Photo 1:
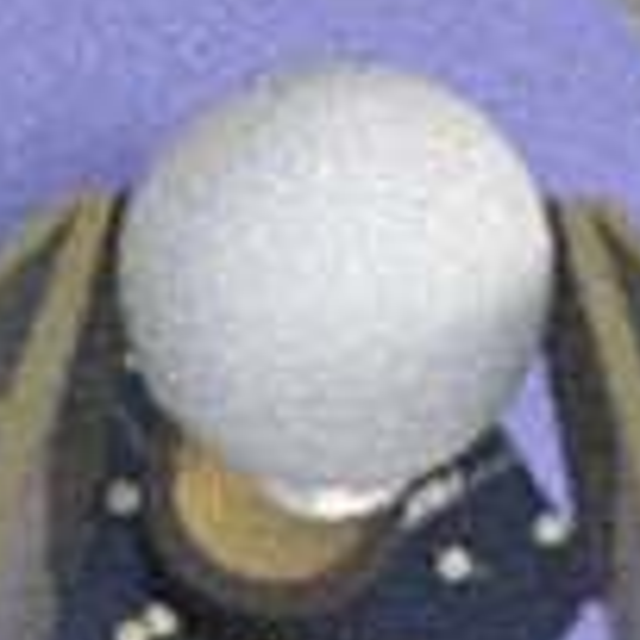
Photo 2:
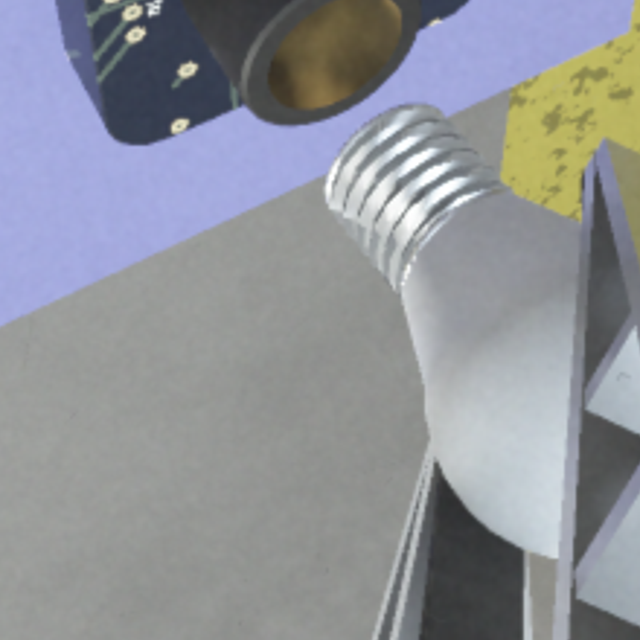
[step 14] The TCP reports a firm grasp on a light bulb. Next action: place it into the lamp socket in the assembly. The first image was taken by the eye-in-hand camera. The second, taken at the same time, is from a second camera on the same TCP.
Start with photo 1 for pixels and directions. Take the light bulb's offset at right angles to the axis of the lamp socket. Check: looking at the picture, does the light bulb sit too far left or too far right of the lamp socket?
Too far right
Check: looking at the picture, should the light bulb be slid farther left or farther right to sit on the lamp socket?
Farther left
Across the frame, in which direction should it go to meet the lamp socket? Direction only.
left
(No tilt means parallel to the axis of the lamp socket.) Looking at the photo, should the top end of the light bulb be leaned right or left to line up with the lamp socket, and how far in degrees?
Right, 5.0°
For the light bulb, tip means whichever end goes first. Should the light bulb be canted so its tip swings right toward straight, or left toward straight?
Left
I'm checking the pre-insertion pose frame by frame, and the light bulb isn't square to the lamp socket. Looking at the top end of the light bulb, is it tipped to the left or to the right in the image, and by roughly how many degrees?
To the left, about 5.0°
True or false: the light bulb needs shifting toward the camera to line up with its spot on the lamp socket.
True
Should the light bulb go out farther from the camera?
No
